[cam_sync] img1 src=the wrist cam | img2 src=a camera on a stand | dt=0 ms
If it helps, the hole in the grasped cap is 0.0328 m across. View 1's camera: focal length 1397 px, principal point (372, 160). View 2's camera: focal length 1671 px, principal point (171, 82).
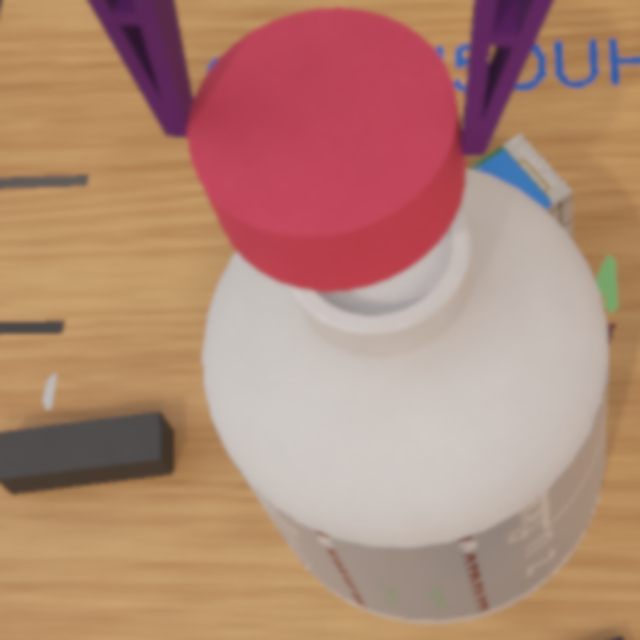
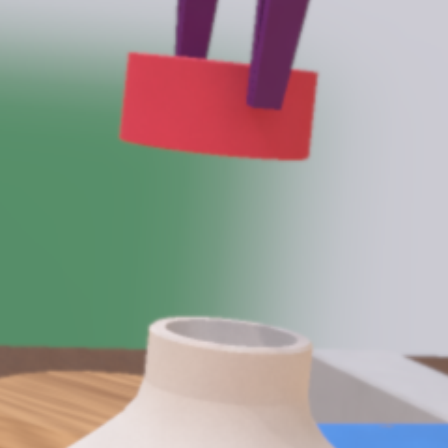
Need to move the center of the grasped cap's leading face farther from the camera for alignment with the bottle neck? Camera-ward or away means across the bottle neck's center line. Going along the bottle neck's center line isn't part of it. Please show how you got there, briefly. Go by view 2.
View 2: lower end at (214, 148), bottle neck at (231, 333)
View 1: lower end at (339, 178), bottle neck at (375, 245)
Let g be the gap along the axis, d the offset away from view 2's camera, and s the offset to the right in view 2
s ≈ -6.8 mm
In view 2 it looks 33.5 mm out along the axis: 0.98 g + 0.17 d = 33.5
In view 1 it looks -2.3 mm across the axis (right is positive): -0.76 d + 0.65 s = -2.3
Solving: g = 34.7 mm, d = -2.8 mm
Answer: yes

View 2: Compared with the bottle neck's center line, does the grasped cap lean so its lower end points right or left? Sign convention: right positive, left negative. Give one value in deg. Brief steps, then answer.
Lower end at (214, 148)
10 mm back along its center line: (219, 95)
If it were straight, that would be at (219, 95)
The difference has a component of 0.1 px right
At about 5.36 px/mm, that's 0.1 / 5.36 = 0.0 mm
Its top leans asin(0.0 / 10) = 0° that way
Answer: 0
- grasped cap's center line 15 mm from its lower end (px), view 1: (322, 121)
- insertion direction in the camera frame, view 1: [0.13, 0.51, 0.85]
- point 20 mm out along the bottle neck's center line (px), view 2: (242, 227)
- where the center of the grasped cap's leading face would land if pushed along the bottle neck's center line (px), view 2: (195, 331)
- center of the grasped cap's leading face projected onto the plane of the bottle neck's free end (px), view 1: (372, 286)

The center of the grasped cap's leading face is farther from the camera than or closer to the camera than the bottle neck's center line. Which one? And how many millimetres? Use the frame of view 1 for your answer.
closer, 7.0 mm

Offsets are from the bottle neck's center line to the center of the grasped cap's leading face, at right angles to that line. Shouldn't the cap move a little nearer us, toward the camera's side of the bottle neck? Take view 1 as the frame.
No
